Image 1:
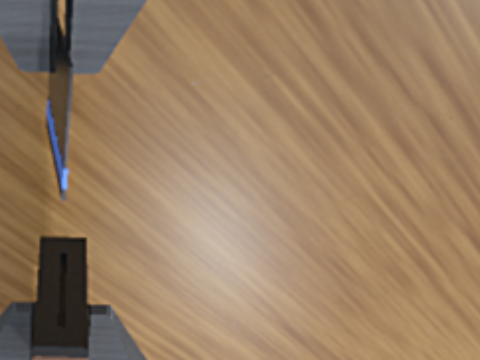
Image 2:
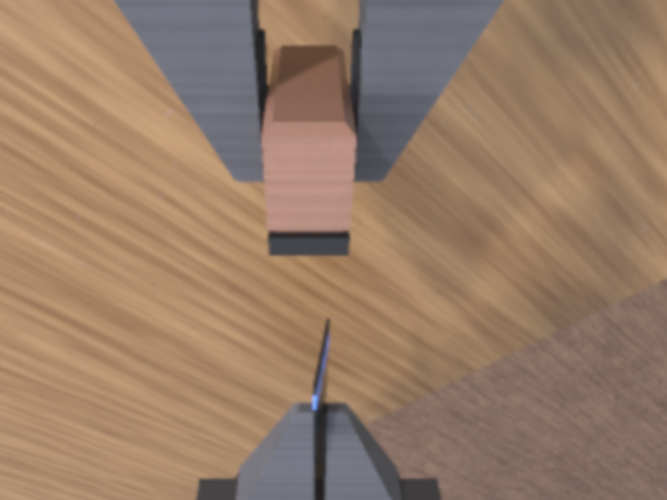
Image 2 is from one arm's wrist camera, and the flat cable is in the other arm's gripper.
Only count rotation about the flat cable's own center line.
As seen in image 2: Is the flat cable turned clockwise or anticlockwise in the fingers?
Clockwise
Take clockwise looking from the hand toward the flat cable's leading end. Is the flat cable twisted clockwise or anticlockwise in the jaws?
Anticlockwise
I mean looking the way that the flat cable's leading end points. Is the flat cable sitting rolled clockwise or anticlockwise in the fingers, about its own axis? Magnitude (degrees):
10° anticlockwise
